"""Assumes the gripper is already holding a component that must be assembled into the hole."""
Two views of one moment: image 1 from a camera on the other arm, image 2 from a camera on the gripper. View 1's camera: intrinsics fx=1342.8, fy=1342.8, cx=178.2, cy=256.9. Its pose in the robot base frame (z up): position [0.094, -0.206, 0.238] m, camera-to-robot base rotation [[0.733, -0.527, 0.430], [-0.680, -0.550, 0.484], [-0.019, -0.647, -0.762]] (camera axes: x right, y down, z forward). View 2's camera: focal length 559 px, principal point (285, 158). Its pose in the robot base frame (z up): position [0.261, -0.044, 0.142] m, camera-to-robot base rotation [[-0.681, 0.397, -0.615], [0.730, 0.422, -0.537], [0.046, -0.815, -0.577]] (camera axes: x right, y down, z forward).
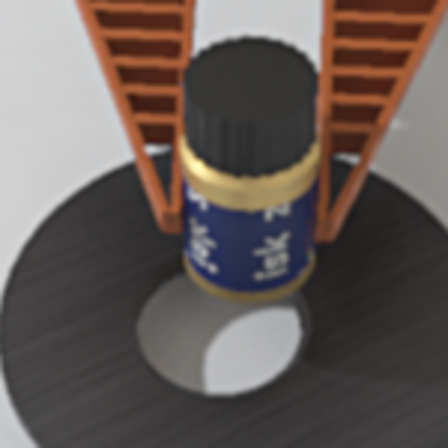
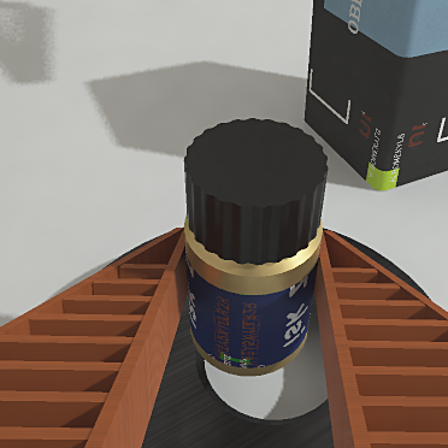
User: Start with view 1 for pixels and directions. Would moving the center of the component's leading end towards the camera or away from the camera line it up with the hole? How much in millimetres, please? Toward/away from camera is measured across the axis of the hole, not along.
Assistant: 4 mm towards
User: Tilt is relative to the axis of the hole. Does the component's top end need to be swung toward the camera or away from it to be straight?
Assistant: The top end needs to be swung toward the camera.
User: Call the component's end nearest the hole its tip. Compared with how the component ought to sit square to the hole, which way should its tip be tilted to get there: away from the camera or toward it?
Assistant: Away from the camera
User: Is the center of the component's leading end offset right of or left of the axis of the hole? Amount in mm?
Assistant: 6 mm right
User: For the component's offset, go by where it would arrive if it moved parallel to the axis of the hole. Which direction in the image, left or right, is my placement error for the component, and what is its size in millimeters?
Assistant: Right, 6 mm
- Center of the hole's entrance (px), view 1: (218, 321)
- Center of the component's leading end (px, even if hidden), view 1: (249, 262)
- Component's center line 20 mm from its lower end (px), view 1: (249, 184)
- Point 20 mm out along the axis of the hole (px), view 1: (219, 253)
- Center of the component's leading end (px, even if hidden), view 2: (249, 328)
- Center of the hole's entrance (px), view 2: (274, 349)
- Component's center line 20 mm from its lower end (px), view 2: (252, 262)
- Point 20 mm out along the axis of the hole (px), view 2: (277, 288)
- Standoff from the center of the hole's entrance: 13 mm
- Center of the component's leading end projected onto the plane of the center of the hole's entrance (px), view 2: (248, 366)
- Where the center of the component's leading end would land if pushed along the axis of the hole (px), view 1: (248, 305)
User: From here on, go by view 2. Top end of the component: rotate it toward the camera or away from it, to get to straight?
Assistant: Away
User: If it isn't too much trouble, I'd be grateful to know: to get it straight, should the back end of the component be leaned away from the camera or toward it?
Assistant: Away
